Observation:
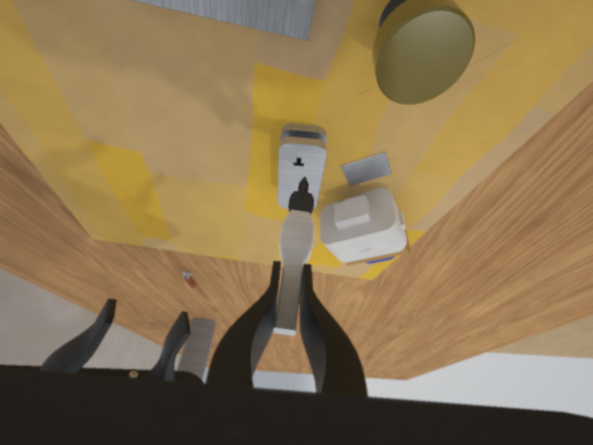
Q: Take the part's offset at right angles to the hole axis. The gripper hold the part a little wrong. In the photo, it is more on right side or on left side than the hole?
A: Right side
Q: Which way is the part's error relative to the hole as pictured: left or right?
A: Right
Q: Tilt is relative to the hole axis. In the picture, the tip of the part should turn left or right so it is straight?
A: left
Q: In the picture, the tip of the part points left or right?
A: right
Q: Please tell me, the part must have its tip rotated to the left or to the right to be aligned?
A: To the left.
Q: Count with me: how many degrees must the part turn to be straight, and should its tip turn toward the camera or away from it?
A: 5 degrees, toward the camera.
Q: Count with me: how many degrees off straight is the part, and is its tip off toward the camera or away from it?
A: 5 degrees, away from the camera.
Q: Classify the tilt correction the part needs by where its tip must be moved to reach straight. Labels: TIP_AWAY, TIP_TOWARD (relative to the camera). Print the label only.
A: TIP_TOWARD
